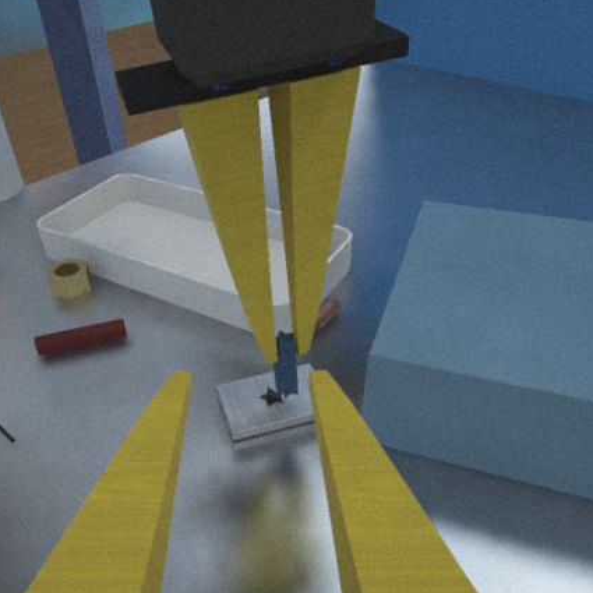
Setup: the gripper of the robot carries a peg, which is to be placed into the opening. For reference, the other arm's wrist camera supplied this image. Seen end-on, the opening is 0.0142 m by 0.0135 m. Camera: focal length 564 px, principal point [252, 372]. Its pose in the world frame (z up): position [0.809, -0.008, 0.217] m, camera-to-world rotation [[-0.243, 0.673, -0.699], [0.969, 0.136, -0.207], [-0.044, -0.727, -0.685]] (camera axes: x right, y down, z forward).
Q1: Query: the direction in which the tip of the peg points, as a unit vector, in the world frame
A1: [-0.04, 0.05, -1.00]

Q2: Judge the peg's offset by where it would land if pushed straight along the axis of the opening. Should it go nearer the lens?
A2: No

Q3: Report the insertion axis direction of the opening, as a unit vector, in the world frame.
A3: [0.00, 0.00, -1.00]

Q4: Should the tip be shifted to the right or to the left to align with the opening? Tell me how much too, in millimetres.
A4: 7.8 mm left

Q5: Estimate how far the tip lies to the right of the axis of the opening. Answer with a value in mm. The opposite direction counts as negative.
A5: 7.8

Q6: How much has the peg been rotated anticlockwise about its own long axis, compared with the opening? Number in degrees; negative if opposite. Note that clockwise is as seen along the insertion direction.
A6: 0

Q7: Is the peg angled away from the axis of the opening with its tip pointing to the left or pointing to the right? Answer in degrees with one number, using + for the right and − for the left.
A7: 3

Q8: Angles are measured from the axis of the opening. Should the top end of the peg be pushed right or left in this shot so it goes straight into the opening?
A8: Right.

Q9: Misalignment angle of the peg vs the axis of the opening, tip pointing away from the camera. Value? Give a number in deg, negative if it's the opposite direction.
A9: 1
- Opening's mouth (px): [272, 396]
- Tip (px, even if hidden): [288, 390]
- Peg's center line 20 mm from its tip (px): [285, 360]
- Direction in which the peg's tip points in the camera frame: [0.11, 0.71, 0.70]
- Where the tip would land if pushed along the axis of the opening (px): [288, 400]
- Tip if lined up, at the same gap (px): [272, 386]
